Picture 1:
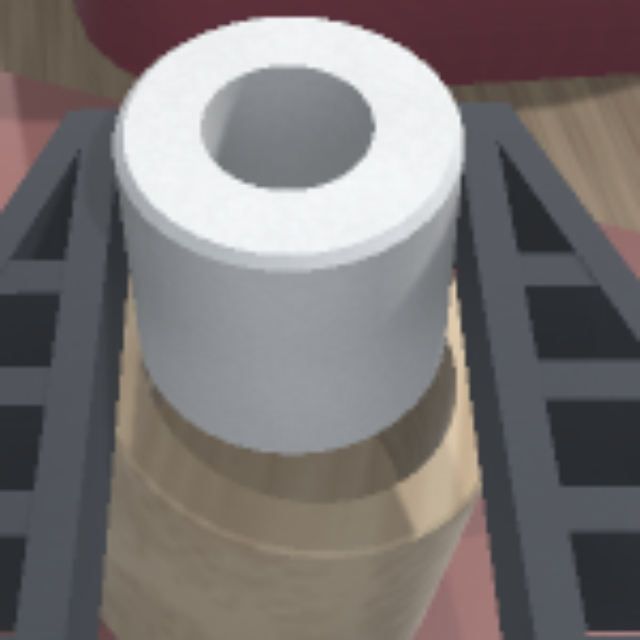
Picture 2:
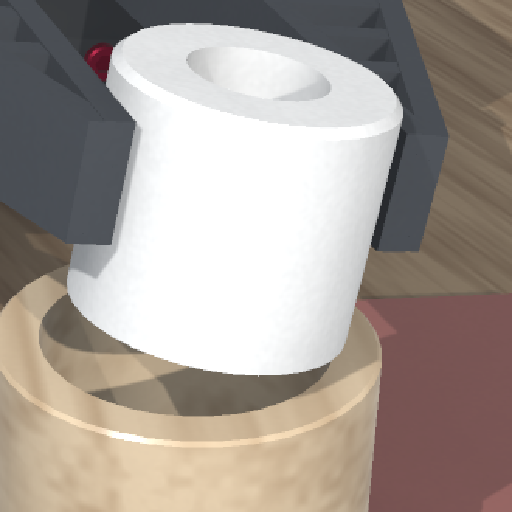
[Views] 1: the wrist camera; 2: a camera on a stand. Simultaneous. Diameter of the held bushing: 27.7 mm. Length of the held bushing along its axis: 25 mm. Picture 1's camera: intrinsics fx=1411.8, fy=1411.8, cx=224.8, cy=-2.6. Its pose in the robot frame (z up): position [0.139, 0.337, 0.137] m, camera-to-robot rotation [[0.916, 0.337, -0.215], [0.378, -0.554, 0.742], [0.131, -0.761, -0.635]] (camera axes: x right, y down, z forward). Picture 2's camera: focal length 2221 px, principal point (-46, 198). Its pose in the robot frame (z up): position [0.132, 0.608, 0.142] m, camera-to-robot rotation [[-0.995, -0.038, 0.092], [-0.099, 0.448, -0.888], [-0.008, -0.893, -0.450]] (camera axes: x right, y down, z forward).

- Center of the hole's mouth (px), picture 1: (300, 357)
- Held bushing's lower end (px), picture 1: (291, 316)
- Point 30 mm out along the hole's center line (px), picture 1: (364, 125)
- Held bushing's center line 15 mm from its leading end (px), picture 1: (289, 205)
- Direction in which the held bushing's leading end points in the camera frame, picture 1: [0.04, 0.76, 0.65]
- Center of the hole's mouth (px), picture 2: (185, 337)
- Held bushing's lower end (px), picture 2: (206, 306)
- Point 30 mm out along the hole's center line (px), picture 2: (198, 57)
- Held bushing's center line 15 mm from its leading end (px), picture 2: (237, 166)
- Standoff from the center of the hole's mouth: 0.40 cm
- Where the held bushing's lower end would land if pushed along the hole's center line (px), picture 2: (204, 341)
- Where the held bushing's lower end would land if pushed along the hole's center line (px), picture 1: (284, 343)
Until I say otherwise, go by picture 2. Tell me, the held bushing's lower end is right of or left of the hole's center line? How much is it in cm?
0.19 cm right
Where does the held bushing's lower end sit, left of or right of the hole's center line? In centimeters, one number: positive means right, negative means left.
0.19
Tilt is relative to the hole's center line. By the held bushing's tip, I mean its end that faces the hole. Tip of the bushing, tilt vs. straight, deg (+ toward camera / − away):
5°
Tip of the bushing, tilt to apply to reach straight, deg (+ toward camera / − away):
-5°
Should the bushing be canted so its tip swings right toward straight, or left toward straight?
Right
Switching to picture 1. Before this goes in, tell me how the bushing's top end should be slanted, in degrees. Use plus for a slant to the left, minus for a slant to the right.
-10°
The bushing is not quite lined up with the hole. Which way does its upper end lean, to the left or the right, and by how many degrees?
To the left, 10°
